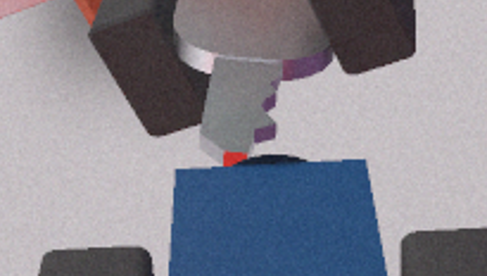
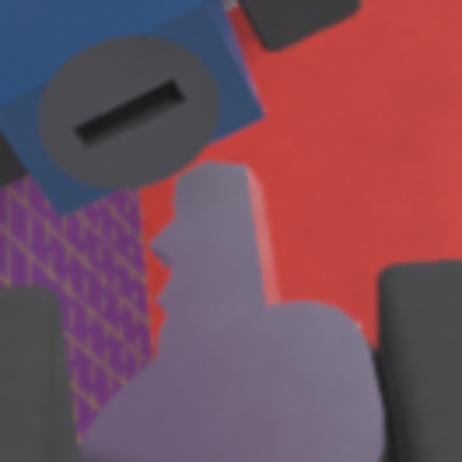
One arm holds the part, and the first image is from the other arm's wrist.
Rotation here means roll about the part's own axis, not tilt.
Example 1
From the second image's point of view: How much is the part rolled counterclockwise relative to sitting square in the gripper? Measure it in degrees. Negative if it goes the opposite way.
+28
